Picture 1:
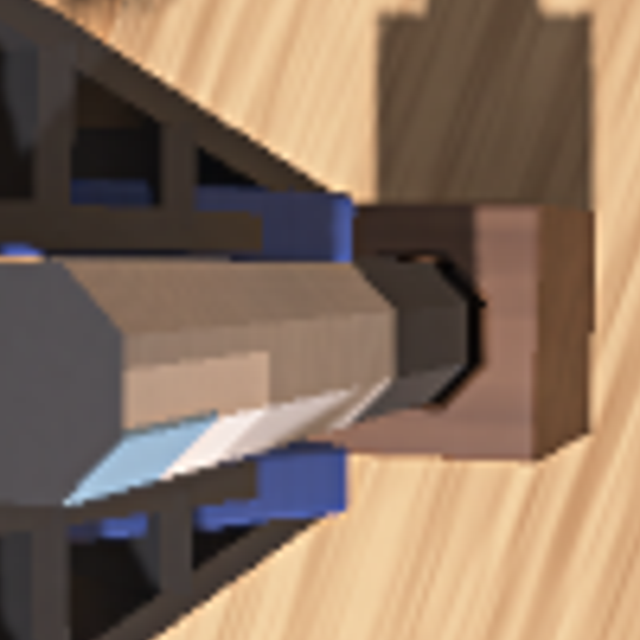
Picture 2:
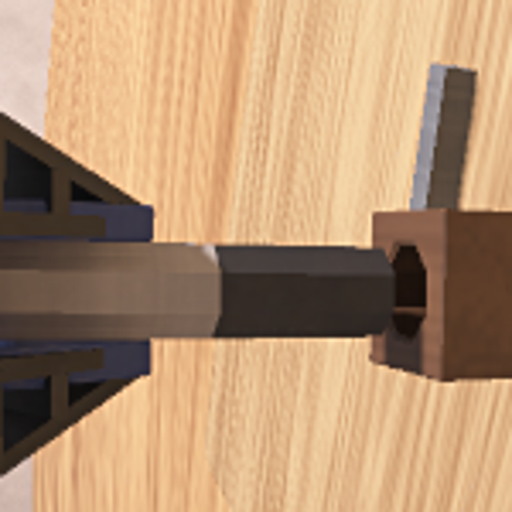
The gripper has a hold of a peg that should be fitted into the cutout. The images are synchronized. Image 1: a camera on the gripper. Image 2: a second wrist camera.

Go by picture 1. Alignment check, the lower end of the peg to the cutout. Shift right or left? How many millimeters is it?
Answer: 0.0 mm
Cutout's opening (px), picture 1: [411, 330]
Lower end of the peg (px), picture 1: [398, 331]
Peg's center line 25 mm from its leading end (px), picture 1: [318, 342]
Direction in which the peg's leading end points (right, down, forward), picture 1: [0.08, 0.00, 1.00]
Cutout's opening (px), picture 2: [403, 291]
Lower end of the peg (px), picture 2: [374, 291]
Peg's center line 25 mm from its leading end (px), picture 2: [213, 290]
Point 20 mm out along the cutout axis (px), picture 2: [278, 290]
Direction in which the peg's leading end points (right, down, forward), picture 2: [0.91, 0.02, 0.42]
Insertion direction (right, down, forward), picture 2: [0.91, 0.02, 0.42]
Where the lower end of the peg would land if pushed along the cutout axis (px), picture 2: [403, 291]
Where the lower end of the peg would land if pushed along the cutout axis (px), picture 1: [411, 330]
